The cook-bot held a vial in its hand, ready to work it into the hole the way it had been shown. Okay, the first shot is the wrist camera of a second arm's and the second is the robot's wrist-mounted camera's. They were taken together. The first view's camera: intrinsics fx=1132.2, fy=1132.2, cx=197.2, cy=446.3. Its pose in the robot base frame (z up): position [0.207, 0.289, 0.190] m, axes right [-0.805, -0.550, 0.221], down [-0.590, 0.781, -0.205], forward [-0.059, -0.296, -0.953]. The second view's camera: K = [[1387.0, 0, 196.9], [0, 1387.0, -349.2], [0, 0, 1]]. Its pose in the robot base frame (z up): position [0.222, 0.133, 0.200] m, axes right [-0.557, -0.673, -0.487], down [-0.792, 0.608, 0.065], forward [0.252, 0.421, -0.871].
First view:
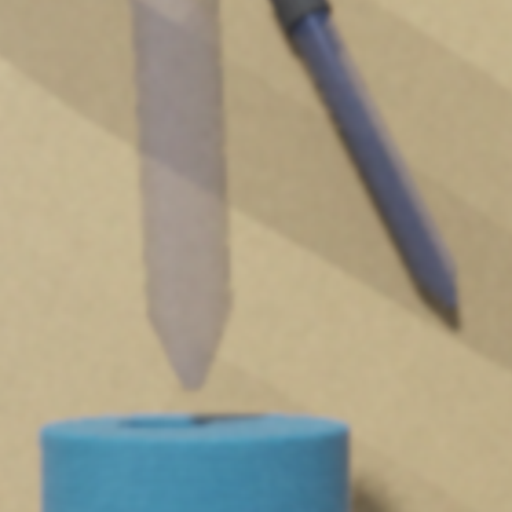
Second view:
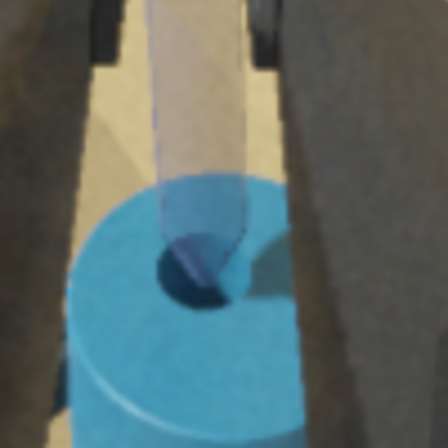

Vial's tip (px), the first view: (192,388)
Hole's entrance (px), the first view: (164,423)
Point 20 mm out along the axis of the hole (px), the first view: (162,257)
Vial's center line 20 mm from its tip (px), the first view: (184,216)
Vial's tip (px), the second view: (206,277)
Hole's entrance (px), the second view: (204,270)
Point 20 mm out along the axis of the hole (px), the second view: (207,145)
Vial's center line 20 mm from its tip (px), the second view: (200,148)
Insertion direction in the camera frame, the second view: [-0.02, 0.91, 0.42]
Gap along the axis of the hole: 4.4 mm
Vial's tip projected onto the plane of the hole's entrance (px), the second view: (205,304)
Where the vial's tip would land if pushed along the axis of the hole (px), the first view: (193,425)
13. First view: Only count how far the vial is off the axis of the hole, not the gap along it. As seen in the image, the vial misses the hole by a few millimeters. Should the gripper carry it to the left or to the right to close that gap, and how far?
To the left, 3.5 mm
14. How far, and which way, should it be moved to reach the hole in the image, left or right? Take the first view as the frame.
3.5 mm left
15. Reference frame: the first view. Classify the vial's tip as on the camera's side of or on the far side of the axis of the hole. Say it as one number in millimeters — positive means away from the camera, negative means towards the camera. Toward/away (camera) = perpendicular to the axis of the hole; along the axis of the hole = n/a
-3.4
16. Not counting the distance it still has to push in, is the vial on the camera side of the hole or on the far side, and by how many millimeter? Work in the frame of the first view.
On the camera side, 3.4 mm.
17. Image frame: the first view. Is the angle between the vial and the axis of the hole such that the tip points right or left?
Right
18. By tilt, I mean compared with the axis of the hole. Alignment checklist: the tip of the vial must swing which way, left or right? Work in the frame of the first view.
left
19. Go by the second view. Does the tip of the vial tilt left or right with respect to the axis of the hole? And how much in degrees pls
3° right
